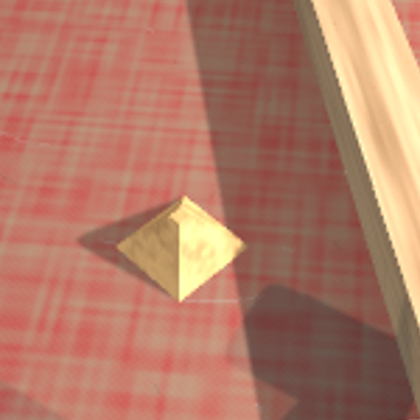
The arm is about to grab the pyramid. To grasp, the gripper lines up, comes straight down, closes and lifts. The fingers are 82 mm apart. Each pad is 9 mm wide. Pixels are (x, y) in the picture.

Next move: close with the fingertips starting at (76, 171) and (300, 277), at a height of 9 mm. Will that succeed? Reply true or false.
false
